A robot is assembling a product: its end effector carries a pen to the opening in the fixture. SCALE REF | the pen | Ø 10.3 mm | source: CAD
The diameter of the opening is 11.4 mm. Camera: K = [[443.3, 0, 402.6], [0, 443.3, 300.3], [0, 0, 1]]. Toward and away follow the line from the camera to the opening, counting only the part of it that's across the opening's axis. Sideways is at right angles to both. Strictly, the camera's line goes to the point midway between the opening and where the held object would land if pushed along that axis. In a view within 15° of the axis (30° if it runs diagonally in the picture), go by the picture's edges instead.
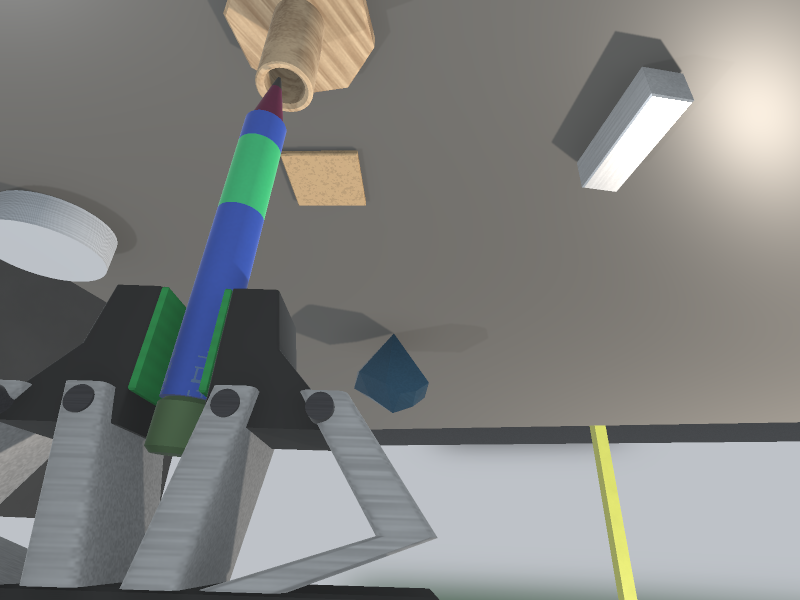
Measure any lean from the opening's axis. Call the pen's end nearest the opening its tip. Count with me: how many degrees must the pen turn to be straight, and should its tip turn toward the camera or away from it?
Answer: 4 degrees, away from the camera.
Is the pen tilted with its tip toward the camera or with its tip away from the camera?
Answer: It's tilted 4° with its tip toward the camera.
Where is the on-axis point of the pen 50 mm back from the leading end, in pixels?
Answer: [236, 232]
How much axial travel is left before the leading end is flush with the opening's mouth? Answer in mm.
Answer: 1.5 mm
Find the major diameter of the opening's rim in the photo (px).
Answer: 44 px
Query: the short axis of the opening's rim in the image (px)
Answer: 33 px
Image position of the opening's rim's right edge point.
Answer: [304, 96]
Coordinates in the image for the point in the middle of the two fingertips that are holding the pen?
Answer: [213, 308]
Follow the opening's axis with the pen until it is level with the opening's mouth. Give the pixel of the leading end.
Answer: [280, 75]
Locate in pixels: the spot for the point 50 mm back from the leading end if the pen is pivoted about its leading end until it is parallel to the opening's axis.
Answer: [243, 226]
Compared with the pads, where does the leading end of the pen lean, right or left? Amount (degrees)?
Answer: right, 3°
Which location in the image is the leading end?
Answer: [279, 78]
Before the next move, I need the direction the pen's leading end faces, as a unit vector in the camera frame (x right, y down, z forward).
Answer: [0.08, -0.90, 0.42]
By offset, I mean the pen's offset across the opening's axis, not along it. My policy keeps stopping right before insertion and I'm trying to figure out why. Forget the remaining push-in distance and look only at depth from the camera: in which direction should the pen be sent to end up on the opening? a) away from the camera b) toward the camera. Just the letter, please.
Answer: a
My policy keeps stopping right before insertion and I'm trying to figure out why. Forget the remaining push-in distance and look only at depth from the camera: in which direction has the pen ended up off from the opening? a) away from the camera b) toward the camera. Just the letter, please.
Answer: b
